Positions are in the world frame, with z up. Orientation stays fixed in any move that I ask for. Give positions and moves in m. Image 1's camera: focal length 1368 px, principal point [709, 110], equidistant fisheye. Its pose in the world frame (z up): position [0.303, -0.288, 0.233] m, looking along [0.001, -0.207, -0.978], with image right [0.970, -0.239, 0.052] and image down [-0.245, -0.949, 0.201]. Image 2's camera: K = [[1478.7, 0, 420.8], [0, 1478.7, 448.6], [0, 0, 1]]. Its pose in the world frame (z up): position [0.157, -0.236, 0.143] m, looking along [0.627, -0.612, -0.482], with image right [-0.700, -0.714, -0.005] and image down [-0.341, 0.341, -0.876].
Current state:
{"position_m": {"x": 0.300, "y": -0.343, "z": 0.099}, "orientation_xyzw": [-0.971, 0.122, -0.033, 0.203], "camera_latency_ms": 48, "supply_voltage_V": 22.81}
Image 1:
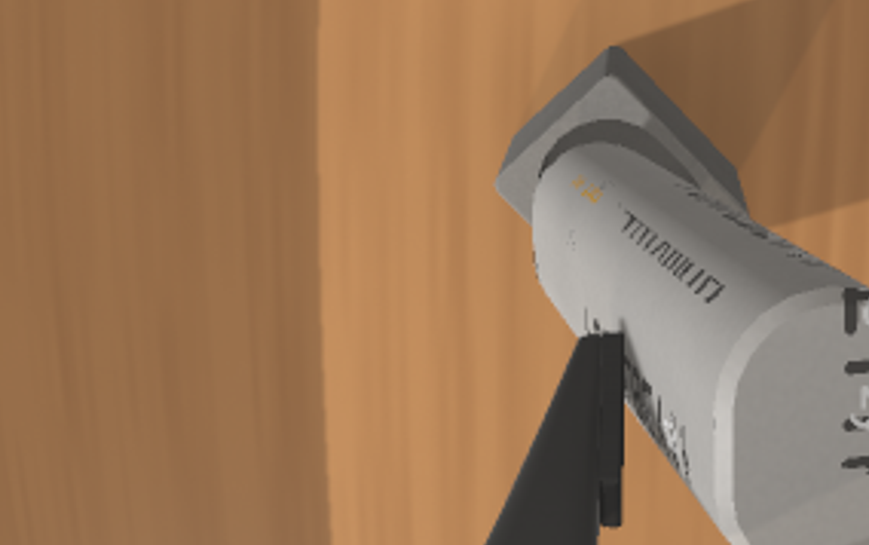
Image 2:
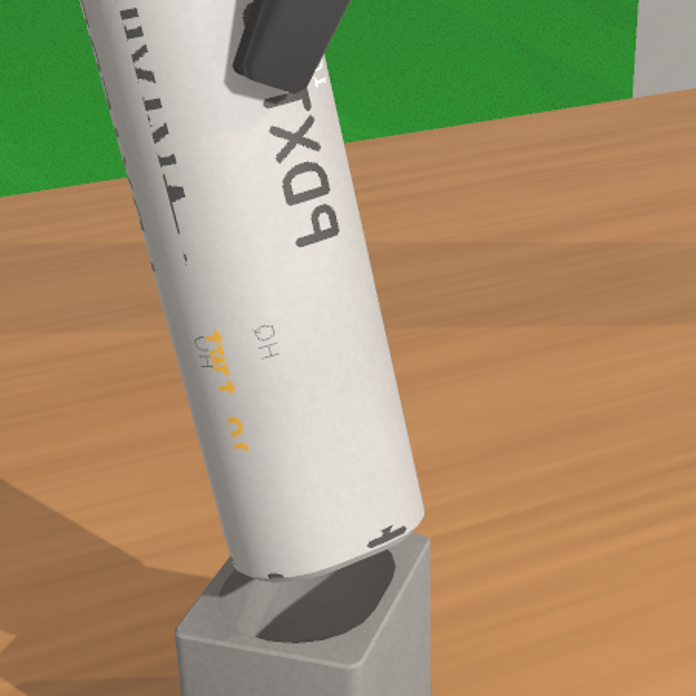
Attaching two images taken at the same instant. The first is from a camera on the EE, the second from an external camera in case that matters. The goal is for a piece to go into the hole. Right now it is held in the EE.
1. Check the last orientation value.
[-0.971, 0.122, -0.033, 0.203]
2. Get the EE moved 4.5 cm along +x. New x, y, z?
{"x": 0.345, "y": -0.343, "z": 0.099}
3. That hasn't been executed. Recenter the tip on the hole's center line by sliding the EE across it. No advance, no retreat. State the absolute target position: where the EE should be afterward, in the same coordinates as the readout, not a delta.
{"x": 0.304, "y": -0.342, "z": 0.099}
